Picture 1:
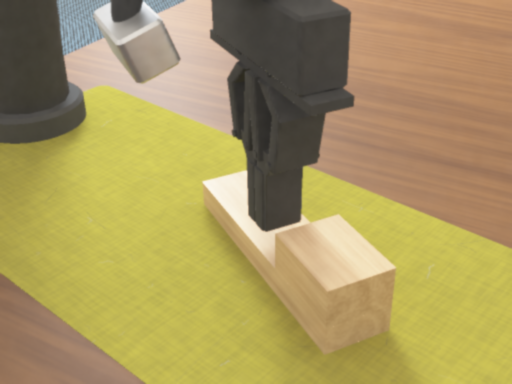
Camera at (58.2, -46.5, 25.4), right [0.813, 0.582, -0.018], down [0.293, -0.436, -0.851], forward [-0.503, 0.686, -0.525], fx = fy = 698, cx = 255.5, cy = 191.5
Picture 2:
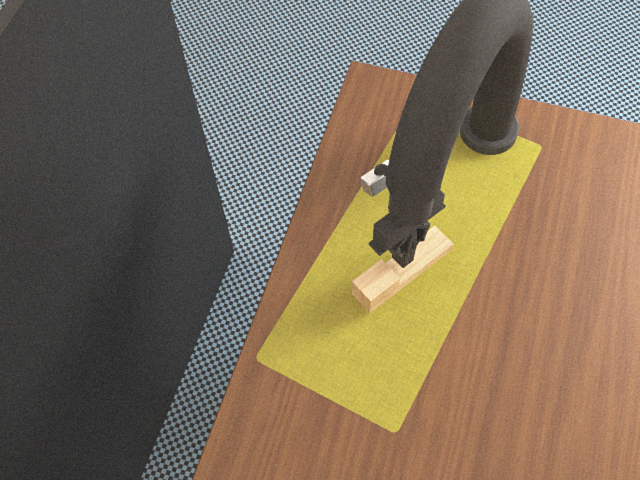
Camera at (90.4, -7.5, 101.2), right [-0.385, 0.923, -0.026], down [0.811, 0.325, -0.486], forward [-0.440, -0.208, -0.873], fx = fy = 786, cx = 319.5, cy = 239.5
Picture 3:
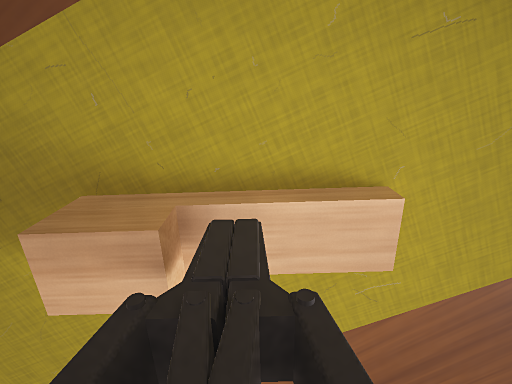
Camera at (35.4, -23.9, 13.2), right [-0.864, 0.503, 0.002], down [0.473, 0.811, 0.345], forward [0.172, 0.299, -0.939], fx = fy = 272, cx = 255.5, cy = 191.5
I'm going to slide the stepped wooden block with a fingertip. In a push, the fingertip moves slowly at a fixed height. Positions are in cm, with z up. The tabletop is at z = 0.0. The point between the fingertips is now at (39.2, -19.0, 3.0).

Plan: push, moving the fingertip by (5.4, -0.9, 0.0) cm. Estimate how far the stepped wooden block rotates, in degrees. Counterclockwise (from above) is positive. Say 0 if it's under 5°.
0

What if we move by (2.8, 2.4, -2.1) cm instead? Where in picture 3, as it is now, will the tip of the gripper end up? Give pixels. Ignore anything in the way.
(218, 280)

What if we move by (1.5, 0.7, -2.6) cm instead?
(222, 241)
